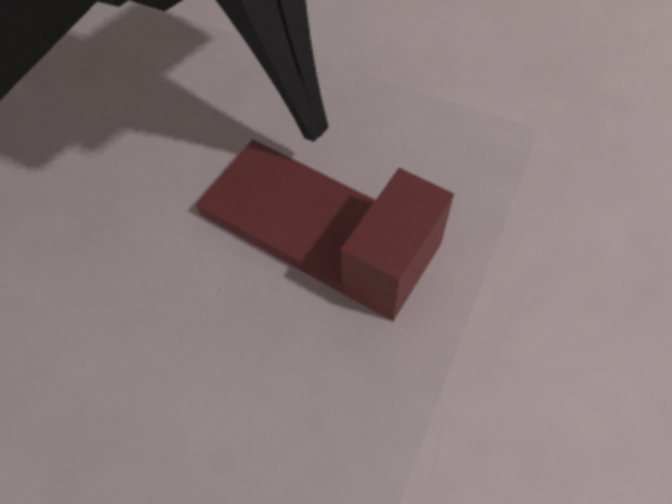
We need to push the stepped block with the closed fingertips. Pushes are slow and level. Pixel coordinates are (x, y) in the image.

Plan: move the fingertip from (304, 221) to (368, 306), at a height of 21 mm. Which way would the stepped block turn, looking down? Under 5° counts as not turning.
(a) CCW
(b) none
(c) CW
a
